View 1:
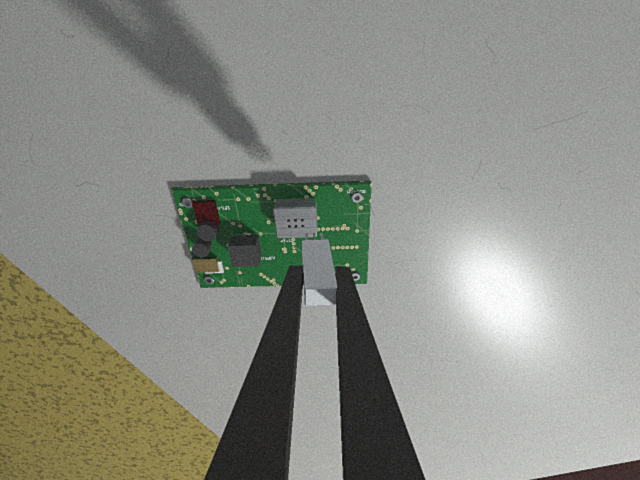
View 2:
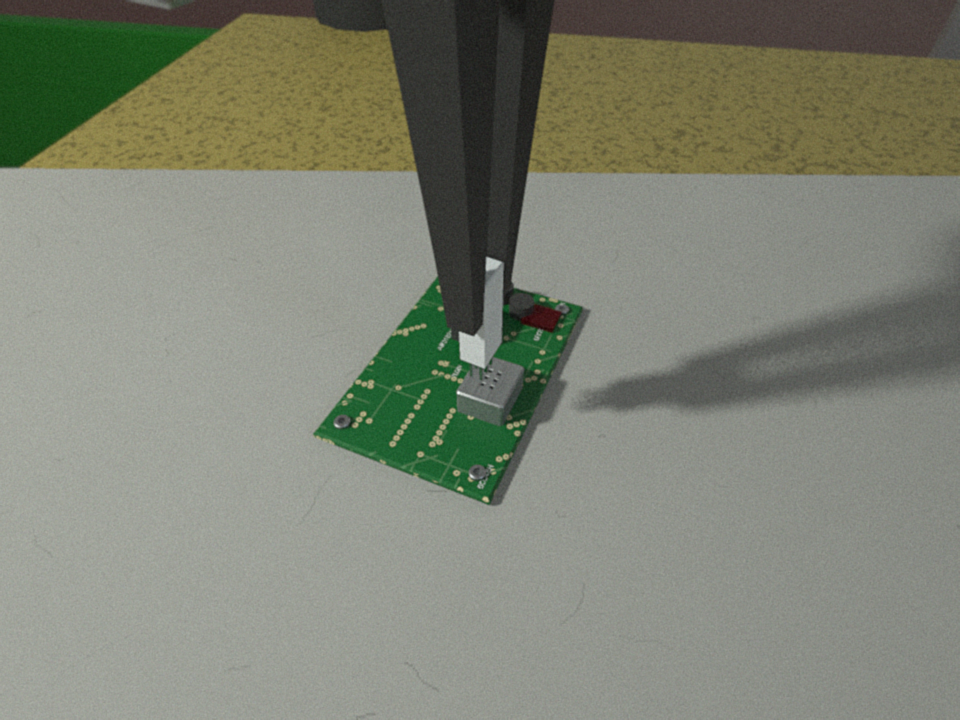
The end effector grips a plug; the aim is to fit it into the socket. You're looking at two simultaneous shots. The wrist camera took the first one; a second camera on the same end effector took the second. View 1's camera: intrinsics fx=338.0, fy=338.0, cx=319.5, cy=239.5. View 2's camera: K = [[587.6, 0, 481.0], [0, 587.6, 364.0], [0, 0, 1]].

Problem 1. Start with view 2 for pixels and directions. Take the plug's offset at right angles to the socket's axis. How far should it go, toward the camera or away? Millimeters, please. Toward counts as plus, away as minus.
-6.7 mm

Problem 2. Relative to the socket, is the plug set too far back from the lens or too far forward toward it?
Too far forward toward the lens, 6.7 mm.

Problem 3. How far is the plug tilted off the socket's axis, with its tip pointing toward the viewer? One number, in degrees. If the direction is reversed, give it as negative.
-5

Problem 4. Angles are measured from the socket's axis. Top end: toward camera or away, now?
toward

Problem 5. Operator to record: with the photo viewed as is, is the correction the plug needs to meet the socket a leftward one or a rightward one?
Rightward

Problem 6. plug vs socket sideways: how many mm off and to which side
2.4 mm, left

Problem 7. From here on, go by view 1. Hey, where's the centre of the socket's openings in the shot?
[295, 223]

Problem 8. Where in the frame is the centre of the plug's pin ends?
[313, 237]

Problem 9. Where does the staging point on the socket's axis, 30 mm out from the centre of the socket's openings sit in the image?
[288, 273]

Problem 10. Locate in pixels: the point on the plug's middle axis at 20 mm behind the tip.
[317, 271]

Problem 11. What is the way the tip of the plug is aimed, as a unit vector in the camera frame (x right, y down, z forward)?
[-0.08, -0.51, 0.85]

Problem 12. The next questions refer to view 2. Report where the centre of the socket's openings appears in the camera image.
[490, 378]

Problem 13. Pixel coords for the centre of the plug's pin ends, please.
[481, 369]

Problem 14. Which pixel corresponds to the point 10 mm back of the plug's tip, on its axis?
[481, 342]

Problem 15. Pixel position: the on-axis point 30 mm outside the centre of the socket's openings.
[493, 288]

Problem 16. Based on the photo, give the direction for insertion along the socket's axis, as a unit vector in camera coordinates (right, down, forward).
[-0.01, 0.69, 0.72]

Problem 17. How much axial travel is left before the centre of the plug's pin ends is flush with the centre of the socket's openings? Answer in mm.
10.6 mm

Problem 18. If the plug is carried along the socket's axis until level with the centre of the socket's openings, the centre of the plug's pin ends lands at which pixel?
[481, 398]

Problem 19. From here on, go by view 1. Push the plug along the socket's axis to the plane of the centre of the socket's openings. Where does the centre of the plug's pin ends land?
[314, 222]
